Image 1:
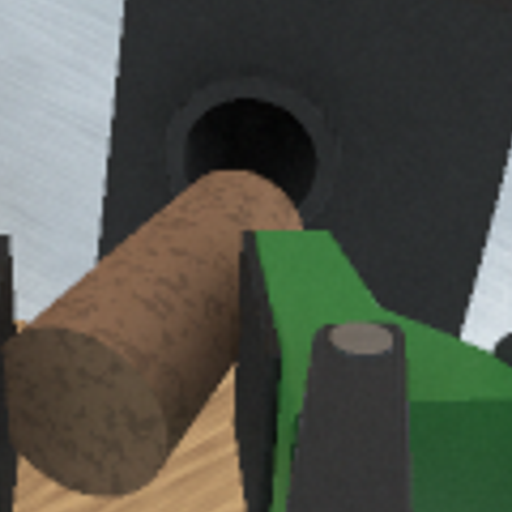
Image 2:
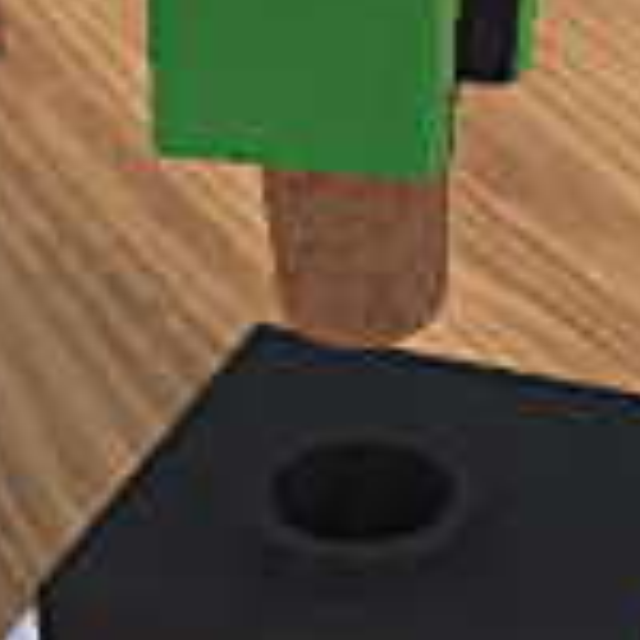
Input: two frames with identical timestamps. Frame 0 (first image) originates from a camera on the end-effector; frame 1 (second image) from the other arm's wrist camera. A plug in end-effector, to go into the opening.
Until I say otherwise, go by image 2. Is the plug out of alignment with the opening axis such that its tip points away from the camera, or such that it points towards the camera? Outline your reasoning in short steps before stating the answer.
If it were straight, the plug would be seen about 61° from end-on
It's seen about 46° from end-on
Its tail end leans 61 - 46 = 15° towards the camera, so its tip points away from the camera
=> Away
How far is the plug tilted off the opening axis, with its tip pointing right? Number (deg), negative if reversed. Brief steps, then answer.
Tip at (363, 289)
10 mm back along its center line: (356, 200)
If it were straight, that would be at (362, 182)
The difference has a component of 6.1 px left
At about 12.14 px/mm, that's 6.1 / 12.14 = 0.5 mm
Its tail end leans asin(0.5 / 10) = 3° that way, so its tip points right
=> 3
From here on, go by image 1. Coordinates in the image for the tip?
(240, 232)
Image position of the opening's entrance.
(249, 162)
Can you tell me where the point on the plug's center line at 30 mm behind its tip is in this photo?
(115, 371)
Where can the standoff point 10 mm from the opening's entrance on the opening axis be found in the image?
(240, 194)
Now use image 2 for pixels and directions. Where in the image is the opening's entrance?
(360, 491)
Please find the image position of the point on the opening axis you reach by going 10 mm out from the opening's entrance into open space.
(360, 394)
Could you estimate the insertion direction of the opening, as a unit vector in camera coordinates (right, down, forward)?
[0.05, 0.76, 0.65]
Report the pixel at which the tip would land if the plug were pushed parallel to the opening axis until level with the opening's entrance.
(363, 484)
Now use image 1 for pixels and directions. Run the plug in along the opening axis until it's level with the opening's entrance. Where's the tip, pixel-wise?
(258, 163)
